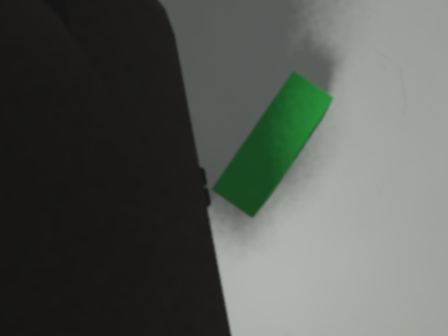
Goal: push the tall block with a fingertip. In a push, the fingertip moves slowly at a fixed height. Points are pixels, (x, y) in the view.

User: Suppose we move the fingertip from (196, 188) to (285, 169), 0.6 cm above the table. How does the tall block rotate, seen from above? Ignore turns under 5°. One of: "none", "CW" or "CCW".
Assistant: CCW

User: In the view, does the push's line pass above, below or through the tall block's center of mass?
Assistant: Below it

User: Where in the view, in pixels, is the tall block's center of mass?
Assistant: (279, 146)

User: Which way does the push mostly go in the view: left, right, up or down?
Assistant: right
